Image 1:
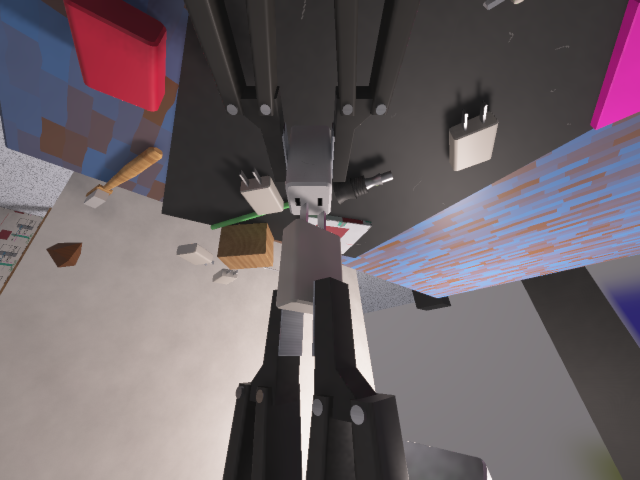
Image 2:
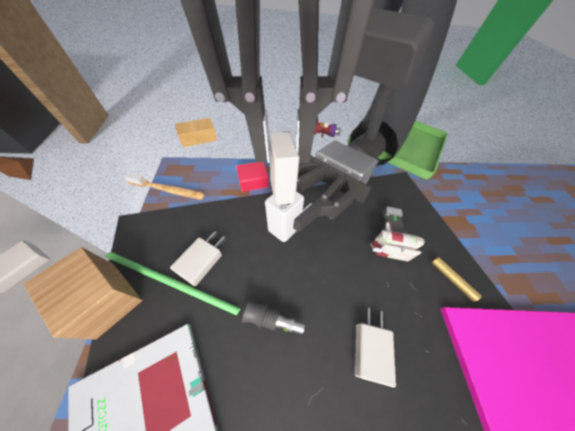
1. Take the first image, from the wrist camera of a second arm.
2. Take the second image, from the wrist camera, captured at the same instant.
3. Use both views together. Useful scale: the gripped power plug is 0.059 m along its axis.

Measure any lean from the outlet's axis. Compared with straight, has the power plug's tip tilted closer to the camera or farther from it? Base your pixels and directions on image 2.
Closer to the camera.
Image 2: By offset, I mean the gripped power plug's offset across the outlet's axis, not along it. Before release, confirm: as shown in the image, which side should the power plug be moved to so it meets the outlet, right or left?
Right
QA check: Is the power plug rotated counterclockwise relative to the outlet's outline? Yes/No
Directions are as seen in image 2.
No
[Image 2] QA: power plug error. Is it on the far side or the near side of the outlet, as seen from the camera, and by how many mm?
Near side, 6 mm
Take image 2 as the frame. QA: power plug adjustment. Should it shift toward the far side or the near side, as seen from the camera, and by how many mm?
Far side, 6 mm
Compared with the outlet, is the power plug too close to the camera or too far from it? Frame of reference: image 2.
Too close
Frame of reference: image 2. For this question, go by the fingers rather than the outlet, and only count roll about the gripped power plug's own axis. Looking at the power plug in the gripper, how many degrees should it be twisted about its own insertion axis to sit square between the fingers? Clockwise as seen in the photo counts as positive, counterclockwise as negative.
11.7°
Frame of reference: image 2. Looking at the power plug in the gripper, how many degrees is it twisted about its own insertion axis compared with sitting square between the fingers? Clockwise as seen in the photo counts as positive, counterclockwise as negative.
-11.7°
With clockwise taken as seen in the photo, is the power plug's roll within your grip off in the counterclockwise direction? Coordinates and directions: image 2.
Yes
